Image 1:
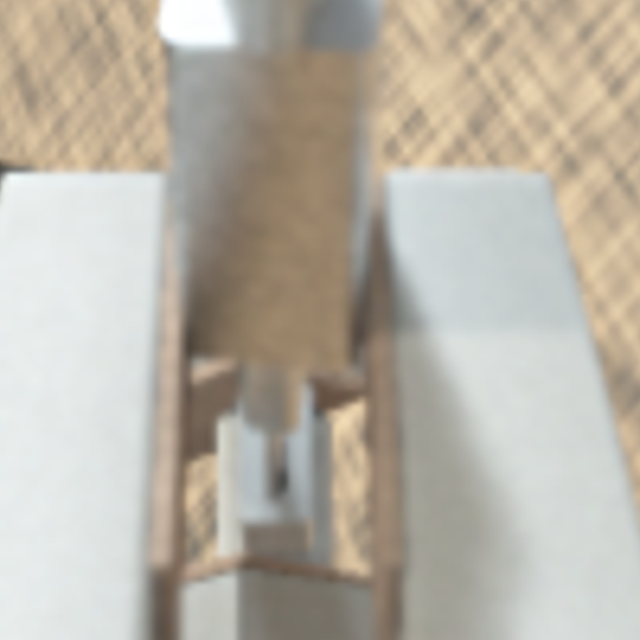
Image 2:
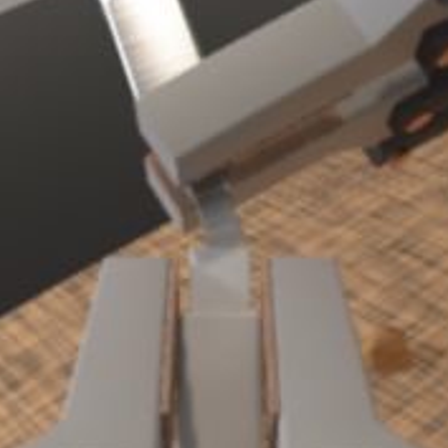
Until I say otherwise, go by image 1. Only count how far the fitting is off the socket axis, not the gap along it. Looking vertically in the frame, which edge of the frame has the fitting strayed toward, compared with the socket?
The bottom edge
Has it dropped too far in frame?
Yes
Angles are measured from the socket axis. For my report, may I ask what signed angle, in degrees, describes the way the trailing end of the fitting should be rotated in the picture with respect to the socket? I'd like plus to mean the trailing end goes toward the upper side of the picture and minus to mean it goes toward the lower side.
-18°
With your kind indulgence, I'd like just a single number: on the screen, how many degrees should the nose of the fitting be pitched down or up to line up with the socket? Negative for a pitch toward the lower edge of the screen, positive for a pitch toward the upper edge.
+18°
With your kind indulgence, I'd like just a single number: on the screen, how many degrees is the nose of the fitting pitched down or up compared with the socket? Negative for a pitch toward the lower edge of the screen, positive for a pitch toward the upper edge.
-18°
